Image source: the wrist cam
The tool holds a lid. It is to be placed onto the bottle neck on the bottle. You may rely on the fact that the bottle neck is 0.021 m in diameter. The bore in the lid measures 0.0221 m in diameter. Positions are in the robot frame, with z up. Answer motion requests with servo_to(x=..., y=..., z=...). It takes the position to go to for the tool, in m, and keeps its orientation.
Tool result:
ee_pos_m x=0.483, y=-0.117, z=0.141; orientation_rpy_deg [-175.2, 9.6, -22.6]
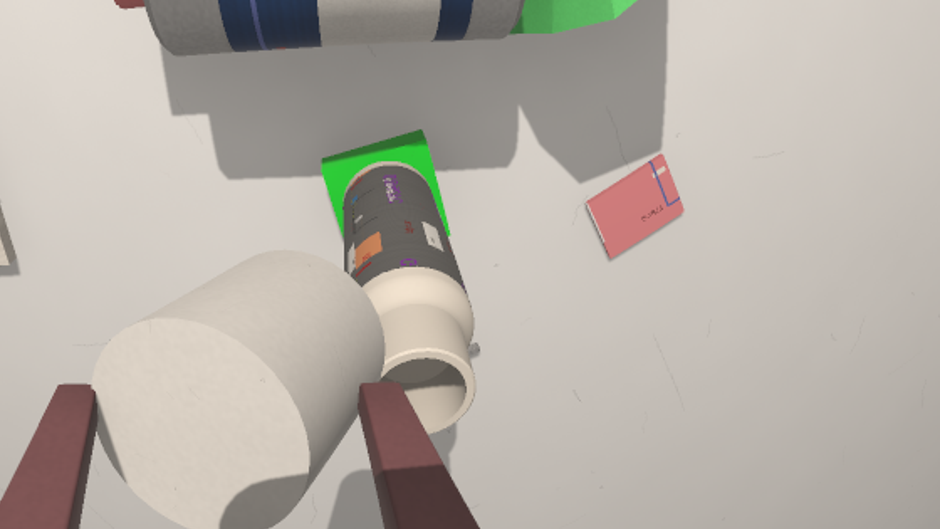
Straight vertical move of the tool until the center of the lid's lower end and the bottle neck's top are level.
servo_to(x=0.483, y=-0.117, z=0.119)

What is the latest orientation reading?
[-175.2, 9.6, -22.6]
